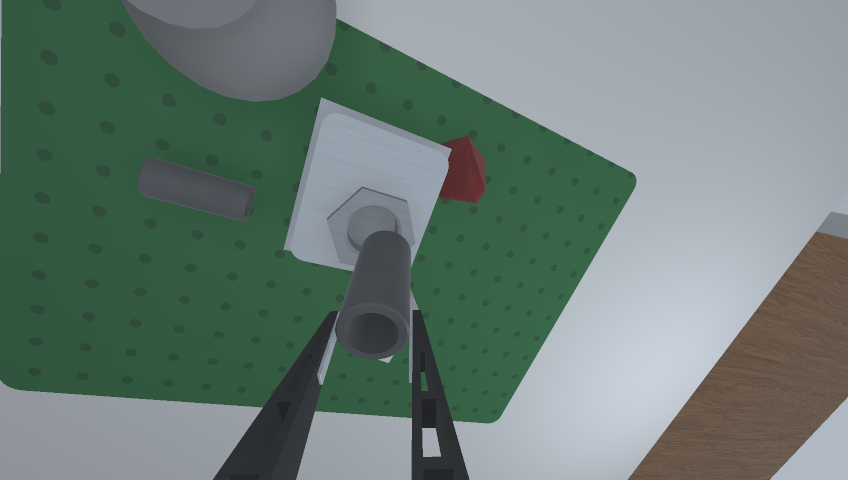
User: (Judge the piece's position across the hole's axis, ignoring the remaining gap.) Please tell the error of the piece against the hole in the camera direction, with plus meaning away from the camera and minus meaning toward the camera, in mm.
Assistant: +7.7 mm
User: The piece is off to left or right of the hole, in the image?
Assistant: Right
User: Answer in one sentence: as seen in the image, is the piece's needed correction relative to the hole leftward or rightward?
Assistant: Its needed correction is leftward.
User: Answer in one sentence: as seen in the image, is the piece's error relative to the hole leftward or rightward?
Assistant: Its error is rightward.
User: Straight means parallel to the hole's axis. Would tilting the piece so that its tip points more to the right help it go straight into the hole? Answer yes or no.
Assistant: no
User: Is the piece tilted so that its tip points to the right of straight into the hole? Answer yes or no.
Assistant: yes
